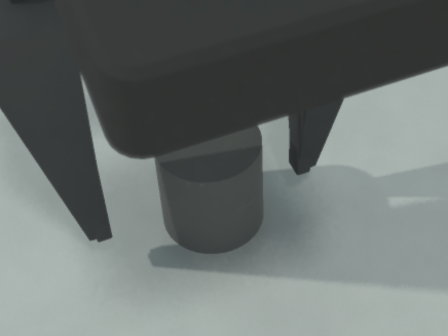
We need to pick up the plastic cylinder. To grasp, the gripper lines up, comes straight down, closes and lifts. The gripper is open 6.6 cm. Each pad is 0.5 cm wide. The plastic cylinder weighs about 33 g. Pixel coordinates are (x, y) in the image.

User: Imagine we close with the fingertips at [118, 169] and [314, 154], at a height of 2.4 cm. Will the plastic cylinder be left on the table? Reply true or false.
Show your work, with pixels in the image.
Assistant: Way in: clear.
The fingers overlap it by 1.3 cm from their tips.
Width at the pads: 3.5 cm
Once gripped, the pads press on it head-on.
Weight: about 33 g
Center of mass: [210, 179], 0.3 cm horizontally from the middle of where it's gripped
The pads can hold that.
Answer: false
